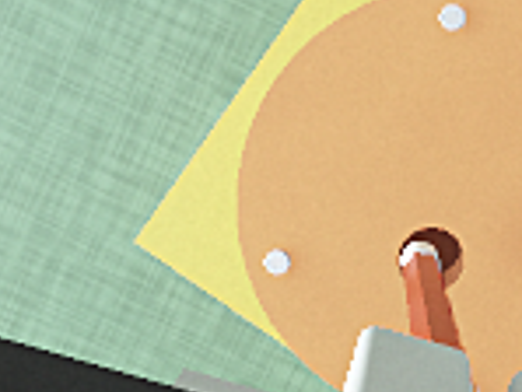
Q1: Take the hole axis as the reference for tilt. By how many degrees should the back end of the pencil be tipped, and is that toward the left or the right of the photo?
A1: 2°, toward the left.

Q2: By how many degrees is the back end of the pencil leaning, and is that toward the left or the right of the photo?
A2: 2°, toward the right.

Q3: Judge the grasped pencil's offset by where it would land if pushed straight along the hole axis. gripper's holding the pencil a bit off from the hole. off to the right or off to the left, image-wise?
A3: to the left

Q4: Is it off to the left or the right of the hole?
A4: left

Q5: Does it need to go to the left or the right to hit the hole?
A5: right

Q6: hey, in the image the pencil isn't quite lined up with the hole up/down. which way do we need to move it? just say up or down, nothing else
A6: down

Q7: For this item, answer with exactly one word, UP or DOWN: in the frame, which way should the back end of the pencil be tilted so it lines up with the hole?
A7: DOWN

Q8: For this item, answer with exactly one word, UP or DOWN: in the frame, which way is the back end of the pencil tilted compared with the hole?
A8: UP
